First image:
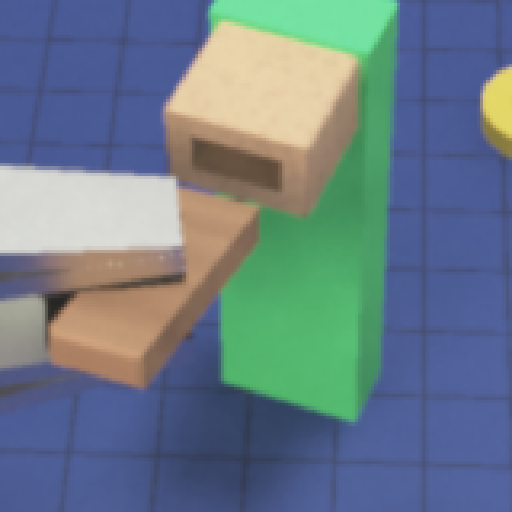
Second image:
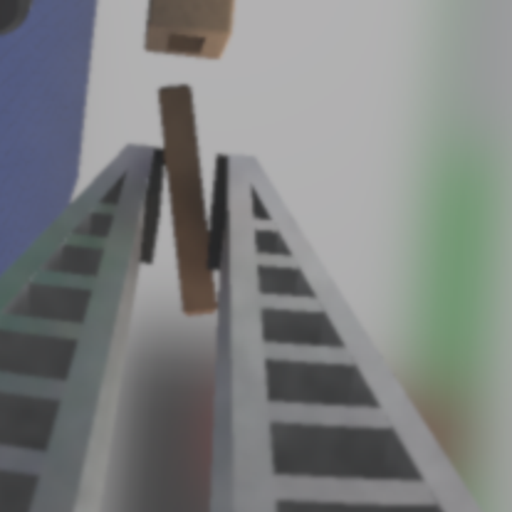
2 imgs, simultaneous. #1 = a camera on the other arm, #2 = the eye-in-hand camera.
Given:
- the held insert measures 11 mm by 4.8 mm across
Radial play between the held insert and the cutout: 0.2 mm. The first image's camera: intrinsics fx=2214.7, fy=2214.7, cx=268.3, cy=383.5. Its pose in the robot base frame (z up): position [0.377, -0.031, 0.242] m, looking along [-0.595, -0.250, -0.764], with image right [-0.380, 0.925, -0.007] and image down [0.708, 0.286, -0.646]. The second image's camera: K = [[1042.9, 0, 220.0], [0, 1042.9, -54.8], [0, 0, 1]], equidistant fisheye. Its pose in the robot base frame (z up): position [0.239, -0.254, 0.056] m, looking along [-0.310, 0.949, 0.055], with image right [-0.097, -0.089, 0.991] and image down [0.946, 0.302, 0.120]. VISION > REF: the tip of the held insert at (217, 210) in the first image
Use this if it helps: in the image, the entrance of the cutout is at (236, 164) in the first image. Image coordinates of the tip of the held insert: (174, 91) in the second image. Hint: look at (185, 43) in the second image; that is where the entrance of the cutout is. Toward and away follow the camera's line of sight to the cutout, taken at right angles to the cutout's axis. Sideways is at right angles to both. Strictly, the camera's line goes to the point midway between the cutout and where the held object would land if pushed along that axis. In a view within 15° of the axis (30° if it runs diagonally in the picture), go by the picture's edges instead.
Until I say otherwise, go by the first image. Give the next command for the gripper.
Tilt the held insert's tail end 5° to the right and 11° away from the viewer, pivoting on its tip. Twist it 3° clockwise, as seen from its tail end. Shift the held insert 0.9 mm to the left and 0.5 mm toward the viewer. Then slide it straight in.

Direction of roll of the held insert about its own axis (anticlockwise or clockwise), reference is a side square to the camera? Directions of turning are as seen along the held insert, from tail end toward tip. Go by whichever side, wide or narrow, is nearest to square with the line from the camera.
Anticlockwise
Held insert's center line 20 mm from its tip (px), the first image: (143, 301)
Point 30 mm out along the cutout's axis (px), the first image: (128, 343)
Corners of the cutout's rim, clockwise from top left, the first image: (190, 135), (281, 161), (281, 192), (192, 167)
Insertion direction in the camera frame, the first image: [0.38, -0.71, 0.60]
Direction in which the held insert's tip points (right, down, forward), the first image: [0.39, -0.55, 0.74]
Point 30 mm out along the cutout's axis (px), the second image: (163, 251)
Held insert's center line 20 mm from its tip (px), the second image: (190, 229)
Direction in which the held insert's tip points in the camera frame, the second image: [-0.12, -0.94, 0.31]
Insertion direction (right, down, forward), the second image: [0.10, -0.95, 0.31]
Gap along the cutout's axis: 7.0 mm
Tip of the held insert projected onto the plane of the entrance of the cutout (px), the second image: (179, 44)
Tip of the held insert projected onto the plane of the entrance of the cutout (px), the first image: (241, 170)
